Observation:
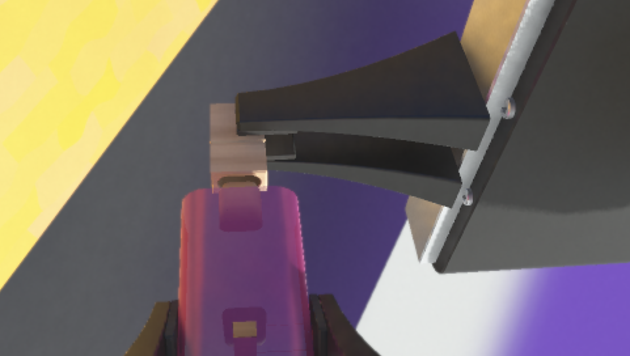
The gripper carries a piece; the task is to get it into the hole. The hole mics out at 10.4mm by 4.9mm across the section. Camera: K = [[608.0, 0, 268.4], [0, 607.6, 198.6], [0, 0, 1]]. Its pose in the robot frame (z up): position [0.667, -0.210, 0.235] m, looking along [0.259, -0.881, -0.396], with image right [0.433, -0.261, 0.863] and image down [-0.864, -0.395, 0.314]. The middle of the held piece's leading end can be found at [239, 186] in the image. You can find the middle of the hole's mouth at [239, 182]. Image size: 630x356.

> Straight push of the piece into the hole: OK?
Yes. It's lined up and straight, so slide it straight in.
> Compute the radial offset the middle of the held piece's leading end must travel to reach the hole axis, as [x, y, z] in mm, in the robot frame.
[0.0, 0.0, 0.0]
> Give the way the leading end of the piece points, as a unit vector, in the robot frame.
[0.82, -0.19, -0.54]
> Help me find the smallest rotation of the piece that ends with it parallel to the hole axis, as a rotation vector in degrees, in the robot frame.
[0, 0, 0]
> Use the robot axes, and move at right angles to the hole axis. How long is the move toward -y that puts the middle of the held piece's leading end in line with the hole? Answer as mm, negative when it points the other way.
0.0
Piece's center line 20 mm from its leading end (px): [242, 257]
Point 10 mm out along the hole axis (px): [240, 216]
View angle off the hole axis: 51.8°
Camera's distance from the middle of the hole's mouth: 14.8 cm
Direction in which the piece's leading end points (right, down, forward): [-0.06, -0.80, 0.59]
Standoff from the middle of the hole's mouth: 1.1 mm
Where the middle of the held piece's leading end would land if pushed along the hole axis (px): [239, 182]
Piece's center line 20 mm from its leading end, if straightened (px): [242, 257]
